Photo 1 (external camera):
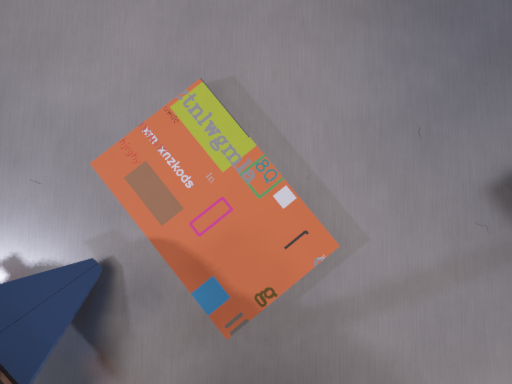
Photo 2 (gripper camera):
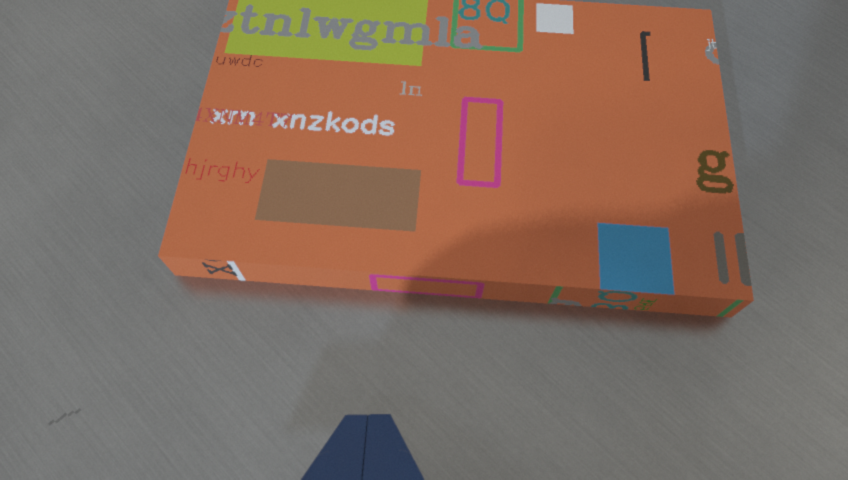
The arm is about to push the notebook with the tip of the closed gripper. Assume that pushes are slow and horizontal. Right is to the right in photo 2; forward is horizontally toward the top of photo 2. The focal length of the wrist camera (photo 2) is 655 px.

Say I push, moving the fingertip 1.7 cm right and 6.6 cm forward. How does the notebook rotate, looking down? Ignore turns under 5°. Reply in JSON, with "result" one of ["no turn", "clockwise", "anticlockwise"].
{"result": "no turn"}

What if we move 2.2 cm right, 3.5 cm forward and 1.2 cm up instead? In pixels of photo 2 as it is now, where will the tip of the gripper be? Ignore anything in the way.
(471, 262)
